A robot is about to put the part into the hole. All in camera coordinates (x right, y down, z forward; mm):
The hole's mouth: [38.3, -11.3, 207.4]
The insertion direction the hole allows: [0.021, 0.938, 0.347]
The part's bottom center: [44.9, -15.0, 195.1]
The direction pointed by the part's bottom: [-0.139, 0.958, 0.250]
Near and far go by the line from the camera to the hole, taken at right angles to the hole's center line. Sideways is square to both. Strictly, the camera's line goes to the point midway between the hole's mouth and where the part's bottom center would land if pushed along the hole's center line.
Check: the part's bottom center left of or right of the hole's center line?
Right
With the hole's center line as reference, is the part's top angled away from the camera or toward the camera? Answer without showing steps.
Away
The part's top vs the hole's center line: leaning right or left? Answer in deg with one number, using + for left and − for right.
-8
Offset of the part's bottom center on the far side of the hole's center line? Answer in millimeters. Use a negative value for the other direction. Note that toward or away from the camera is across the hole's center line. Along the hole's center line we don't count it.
-9
